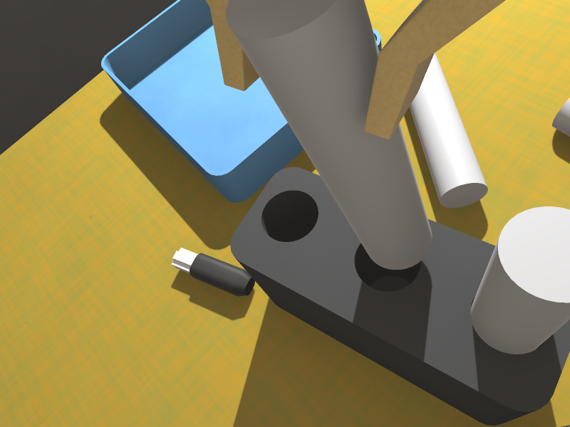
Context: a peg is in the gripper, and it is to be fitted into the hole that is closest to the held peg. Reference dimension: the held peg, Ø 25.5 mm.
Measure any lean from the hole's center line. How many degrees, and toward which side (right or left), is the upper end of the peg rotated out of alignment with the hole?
9° to the left
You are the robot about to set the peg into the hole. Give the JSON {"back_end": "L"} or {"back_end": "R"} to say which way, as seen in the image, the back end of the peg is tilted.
{"back_end": "L"}
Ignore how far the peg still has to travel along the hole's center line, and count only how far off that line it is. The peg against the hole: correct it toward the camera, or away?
toward the camera
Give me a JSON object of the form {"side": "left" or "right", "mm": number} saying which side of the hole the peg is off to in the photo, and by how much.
{"side": "right", "mm": 4.7}
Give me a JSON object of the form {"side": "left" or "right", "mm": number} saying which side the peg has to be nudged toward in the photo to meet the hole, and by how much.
{"side": "left", "mm": 4.7}
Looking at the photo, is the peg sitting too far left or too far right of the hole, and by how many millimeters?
Too far right, 4.7 mm
